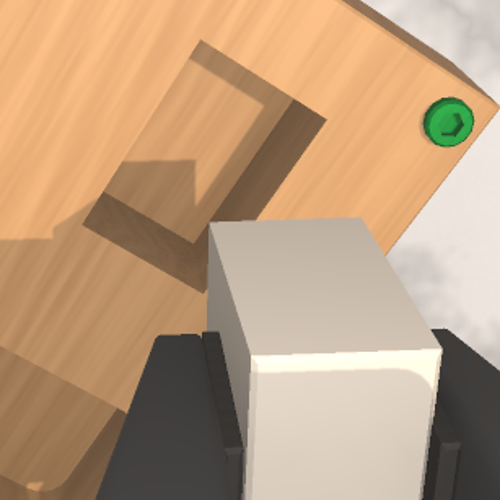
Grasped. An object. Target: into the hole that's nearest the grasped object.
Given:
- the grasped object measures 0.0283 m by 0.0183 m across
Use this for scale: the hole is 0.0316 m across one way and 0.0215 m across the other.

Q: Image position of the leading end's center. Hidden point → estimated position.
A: (278, 323)

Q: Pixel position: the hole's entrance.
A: (202, 173)

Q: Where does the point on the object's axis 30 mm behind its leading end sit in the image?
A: (327, 453)

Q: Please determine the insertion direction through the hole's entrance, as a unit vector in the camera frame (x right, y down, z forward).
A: [-0.01, -0.47, 0.88]

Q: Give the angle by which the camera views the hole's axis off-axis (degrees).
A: 19 degrees

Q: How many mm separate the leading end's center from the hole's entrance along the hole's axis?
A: 30 mm

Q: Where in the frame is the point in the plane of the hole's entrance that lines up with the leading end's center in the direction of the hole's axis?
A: (250, 234)

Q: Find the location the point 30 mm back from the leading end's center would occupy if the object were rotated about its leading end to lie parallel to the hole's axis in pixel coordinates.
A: (317, 449)

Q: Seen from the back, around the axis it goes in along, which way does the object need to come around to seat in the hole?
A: Clockwise

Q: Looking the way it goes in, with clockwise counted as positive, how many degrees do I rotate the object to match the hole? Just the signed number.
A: +33

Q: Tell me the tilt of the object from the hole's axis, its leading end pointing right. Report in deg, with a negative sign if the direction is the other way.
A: -2

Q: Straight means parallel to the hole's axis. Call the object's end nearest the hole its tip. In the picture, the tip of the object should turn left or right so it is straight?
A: right

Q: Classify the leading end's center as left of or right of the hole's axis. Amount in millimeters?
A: Right, 4 mm

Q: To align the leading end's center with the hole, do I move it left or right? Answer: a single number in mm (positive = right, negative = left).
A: -4

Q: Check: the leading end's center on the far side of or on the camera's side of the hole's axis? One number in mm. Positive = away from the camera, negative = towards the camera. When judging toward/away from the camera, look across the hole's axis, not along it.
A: 11

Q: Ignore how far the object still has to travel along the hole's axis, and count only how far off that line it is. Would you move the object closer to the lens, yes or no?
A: Yes

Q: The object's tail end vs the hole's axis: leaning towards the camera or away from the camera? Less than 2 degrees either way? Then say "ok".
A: ok
